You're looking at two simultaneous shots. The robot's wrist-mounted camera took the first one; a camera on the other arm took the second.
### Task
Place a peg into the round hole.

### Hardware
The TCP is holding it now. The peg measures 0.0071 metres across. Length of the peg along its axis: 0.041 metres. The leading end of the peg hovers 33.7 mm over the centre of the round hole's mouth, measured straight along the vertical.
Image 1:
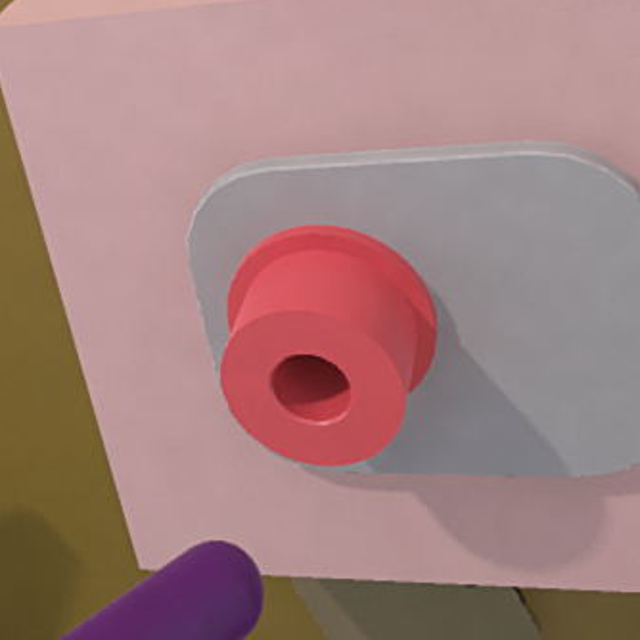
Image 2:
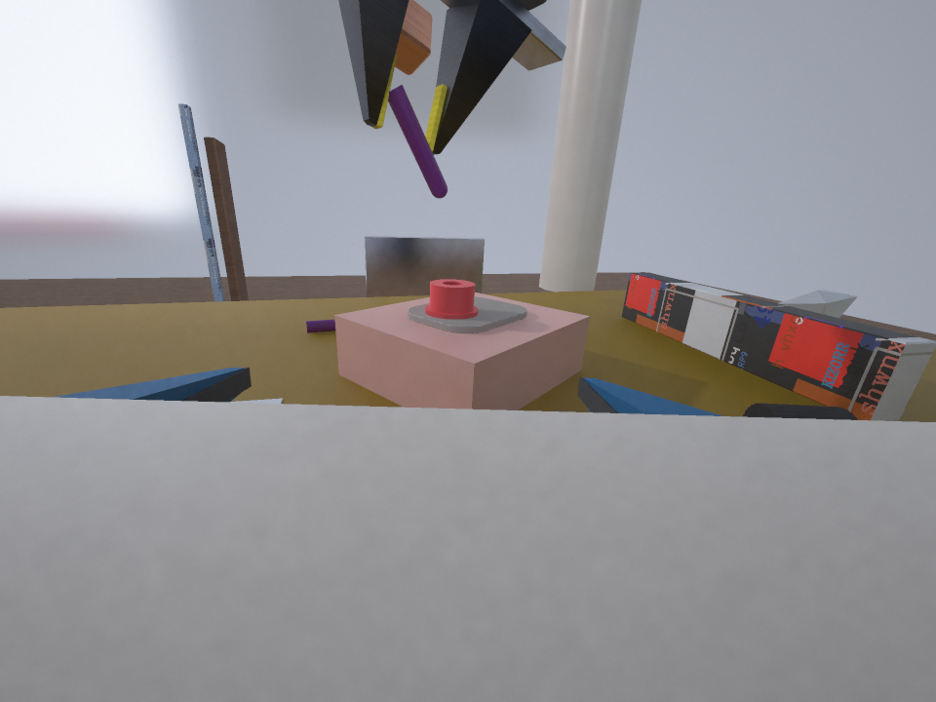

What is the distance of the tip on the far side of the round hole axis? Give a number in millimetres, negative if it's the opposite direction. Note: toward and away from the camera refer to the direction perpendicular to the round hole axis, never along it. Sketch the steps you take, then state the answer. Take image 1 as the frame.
Image 1: tip at (249, 568), round hole at (310, 389)
Image 2: tip at (442, 197), round hole at (452, 283)
Let g be the gap along the axis, d the offset away from image 1's camera, and s the offset to the right in image 1
s ≈ -0.8 mm
In image 1 it looks 13.6 mm out along the axis: 0.65 g + 0.76 d = 13.6
In image 2 it looks 34.9 mm out along the axis: 0.98 g - 0.16 d + 0.07 s = 34.9
Solving: g = 33.9 mm, d = -11.1 mm
Final answer: -11.1
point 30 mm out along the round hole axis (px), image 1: (241, 631)
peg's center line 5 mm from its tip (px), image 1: (200, 604)
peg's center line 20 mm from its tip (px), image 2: (420, 148)
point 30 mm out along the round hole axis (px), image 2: (455, 207)
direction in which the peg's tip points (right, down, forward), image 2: [0.40, 0.71, 0.57]
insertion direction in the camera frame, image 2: [-0.04, 0.93, 0.35]
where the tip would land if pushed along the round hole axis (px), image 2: (441, 278)
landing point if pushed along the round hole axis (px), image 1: (327, 303)
